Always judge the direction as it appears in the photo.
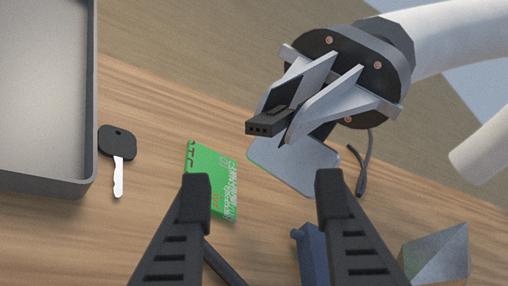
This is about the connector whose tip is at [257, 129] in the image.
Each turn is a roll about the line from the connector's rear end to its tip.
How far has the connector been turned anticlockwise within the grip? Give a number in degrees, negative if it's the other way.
24.6
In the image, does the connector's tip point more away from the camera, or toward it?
toward
